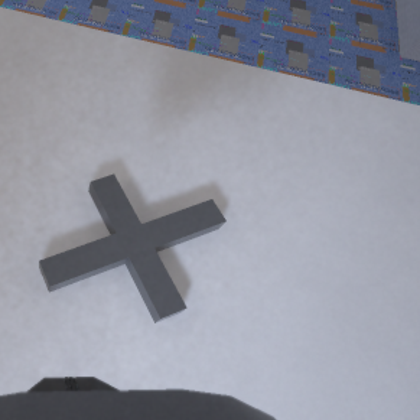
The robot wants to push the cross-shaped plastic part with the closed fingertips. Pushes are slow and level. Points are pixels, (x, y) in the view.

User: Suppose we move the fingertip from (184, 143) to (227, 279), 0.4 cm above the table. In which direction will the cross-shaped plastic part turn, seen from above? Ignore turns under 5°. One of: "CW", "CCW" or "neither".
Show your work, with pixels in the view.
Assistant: In the view, it goes mostly down.
The center of mass is at (133, 244).
The push's line passes right of the center of mass.
Pushing down, right of the center of mass, turns it clockwise.
Answer: CW
